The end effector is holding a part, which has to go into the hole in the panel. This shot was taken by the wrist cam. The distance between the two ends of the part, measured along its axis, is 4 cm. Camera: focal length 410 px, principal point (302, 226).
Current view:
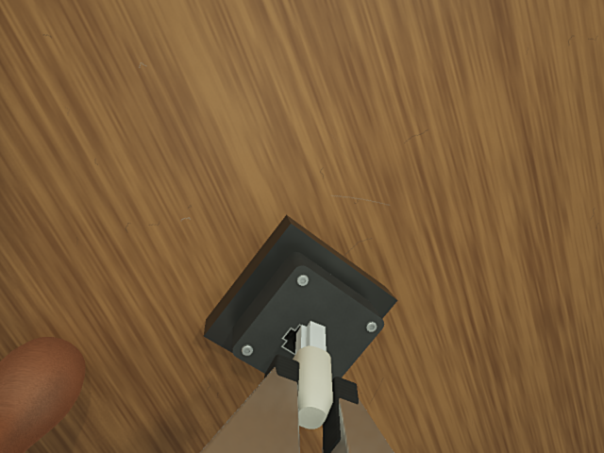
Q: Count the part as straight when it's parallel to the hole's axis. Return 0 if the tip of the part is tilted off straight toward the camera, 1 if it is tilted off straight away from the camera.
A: 0
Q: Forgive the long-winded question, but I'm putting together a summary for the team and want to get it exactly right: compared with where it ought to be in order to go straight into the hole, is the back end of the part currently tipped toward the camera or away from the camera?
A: Away
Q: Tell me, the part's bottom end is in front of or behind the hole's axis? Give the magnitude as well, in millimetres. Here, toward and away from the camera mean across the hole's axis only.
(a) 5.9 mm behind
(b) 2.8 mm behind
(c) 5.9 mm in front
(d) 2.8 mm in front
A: c
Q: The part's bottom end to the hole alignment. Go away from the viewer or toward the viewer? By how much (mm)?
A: 5.9 mm away
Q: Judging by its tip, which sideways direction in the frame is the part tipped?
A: Right
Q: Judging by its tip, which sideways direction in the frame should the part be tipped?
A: Left
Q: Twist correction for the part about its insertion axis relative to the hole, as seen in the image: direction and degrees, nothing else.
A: clockwise 14°
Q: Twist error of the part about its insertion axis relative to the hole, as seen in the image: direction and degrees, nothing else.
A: counterclockwise 14°
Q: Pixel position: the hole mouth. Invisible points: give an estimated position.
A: (297, 339)
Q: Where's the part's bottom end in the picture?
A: (311, 333)
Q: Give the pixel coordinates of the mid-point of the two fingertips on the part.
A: (310, 379)
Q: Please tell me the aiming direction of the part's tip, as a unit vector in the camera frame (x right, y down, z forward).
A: [0.03, -0.43, 0.90]
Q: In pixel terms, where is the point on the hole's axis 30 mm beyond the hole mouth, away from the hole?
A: (310, 383)
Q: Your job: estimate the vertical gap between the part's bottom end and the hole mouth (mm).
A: 8.4
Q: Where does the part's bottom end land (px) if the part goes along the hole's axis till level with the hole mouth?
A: (307, 323)
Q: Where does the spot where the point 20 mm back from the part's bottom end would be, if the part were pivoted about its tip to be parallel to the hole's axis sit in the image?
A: (321, 362)
